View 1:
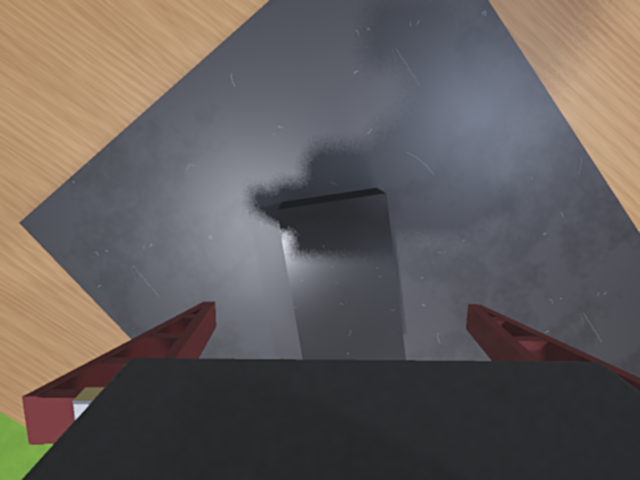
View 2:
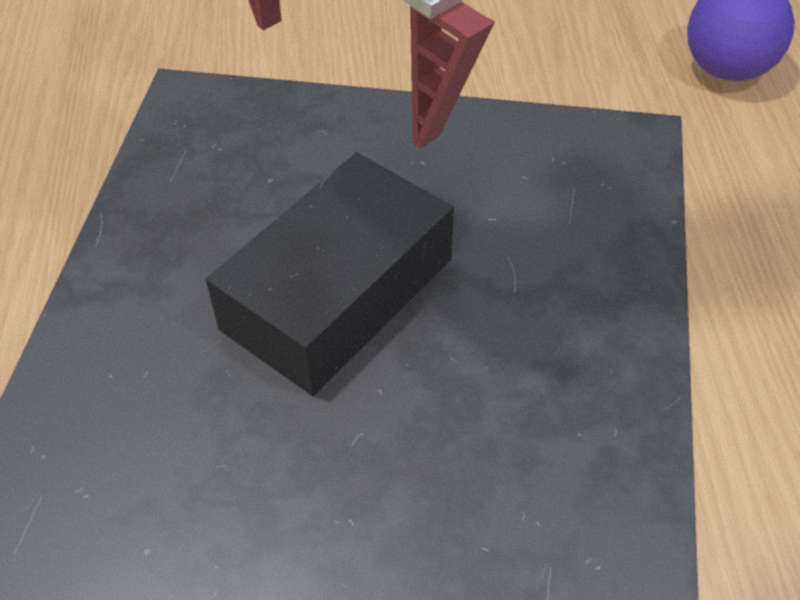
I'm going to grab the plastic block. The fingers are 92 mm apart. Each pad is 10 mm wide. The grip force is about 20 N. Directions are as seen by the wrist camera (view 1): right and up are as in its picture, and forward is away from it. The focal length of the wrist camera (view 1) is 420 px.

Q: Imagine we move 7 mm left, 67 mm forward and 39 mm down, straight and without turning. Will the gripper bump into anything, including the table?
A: No.

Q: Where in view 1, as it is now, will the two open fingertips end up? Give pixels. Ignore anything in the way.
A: [233, 365] and [408, 366]

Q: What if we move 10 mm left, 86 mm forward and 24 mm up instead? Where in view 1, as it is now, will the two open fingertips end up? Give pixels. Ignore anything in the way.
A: [236, 246] and [397, 248]

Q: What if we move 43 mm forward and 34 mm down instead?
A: [238, 371] and [434, 372]

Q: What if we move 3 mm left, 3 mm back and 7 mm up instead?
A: [204, 295] and [460, 297]

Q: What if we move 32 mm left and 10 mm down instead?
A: [128, 341] and [380, 343]
